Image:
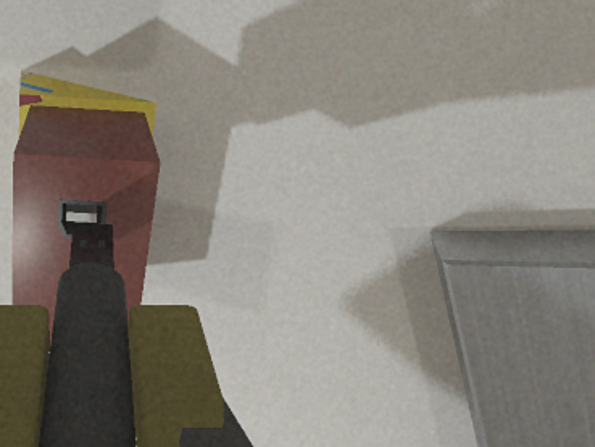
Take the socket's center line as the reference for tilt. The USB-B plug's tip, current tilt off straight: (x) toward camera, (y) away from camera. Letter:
x

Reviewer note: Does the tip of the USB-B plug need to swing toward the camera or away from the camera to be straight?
The tip needs to swing 1.8° away from the camera.

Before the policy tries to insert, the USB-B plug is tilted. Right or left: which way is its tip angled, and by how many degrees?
Right, 1.6 degrees

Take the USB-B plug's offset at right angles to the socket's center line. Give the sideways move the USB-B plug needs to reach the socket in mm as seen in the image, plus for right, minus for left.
-2.4 mm

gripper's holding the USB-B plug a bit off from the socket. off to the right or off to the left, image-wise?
to the right

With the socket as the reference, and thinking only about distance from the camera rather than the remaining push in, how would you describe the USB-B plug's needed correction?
Closer to the camera

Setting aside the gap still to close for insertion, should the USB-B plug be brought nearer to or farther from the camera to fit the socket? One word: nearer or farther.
nearer

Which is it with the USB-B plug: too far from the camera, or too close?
Too far from the camera, 2.9 mm.
